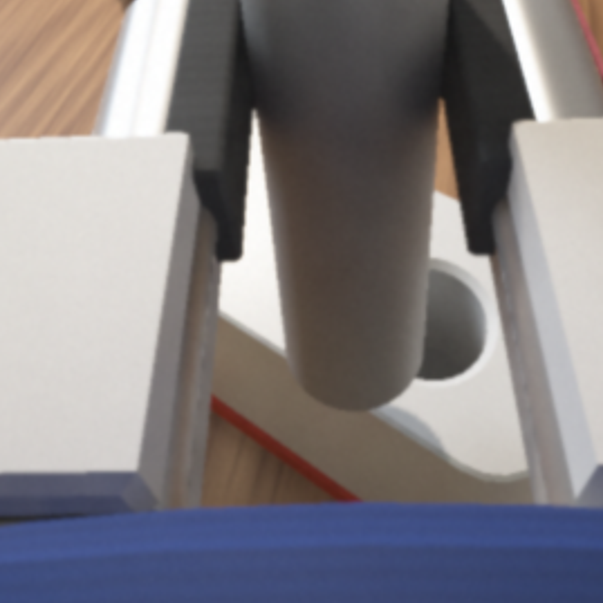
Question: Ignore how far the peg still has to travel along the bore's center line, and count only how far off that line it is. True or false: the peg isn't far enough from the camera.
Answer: True
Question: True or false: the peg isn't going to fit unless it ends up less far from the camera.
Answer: False
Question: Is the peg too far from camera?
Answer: No
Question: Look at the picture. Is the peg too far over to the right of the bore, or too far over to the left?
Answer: left
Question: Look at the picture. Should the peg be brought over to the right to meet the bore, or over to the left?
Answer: right
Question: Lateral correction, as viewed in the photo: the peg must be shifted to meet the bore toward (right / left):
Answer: Right
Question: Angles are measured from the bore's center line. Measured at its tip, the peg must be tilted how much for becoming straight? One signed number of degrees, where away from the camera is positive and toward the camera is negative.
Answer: +5.1°
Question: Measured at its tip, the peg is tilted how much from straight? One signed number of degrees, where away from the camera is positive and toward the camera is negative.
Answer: -5.1°
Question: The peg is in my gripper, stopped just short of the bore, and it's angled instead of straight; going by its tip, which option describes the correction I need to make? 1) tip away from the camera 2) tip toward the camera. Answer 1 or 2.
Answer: 1
